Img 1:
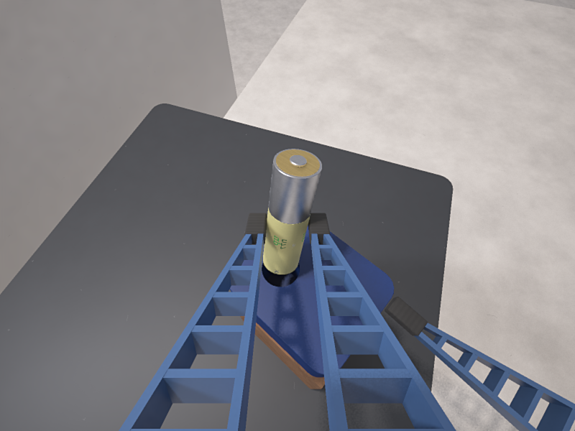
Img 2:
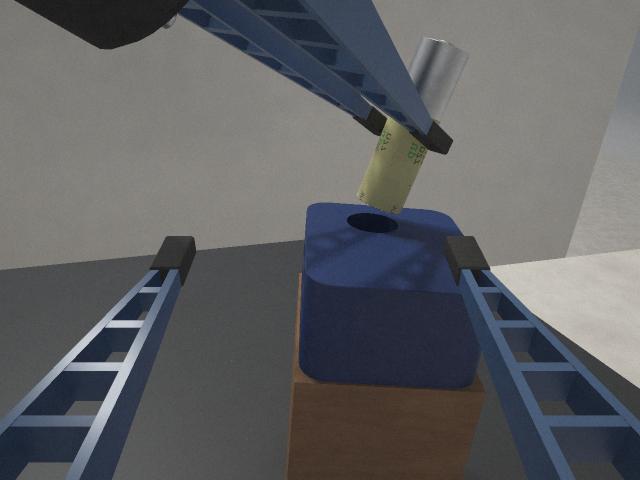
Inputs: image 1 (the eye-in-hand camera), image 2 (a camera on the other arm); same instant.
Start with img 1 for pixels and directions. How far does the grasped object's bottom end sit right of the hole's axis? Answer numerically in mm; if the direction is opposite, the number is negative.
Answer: 0.2
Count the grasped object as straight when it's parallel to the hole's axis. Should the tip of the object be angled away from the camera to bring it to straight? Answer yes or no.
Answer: yes
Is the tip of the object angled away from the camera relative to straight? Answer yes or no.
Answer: no
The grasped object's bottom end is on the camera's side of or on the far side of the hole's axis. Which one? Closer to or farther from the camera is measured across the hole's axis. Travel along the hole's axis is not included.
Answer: Far side
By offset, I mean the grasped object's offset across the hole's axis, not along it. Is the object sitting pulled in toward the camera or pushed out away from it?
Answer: Pushed out away from the camera, 2.3 mm.
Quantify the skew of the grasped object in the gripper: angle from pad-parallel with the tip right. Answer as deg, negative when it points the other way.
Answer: -7
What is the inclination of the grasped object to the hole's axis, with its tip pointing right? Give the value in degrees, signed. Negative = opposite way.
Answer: -8
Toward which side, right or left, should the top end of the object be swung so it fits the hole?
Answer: left
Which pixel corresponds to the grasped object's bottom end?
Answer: (280, 259)
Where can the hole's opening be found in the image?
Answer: (280, 268)
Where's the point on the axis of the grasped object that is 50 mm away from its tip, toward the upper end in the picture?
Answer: (291, 196)
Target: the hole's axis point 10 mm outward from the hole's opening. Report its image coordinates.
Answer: (280, 262)
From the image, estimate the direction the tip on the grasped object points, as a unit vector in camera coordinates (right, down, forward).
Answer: [-0.12, 0.70, 0.71]
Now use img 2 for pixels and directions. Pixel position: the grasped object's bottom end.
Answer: (378, 204)
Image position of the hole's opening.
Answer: (372, 222)
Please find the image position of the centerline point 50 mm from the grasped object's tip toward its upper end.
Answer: (424, 94)
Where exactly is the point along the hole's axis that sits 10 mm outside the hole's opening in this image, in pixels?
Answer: (375, 201)
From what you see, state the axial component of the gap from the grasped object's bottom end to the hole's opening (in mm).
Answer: 8.2 mm
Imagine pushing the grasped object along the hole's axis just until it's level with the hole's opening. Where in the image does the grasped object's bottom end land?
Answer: (375, 221)
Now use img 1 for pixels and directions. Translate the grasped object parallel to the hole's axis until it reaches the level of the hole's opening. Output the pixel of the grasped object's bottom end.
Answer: (281, 264)
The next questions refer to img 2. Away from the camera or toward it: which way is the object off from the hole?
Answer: away
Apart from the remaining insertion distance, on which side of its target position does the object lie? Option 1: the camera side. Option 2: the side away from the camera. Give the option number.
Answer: 2
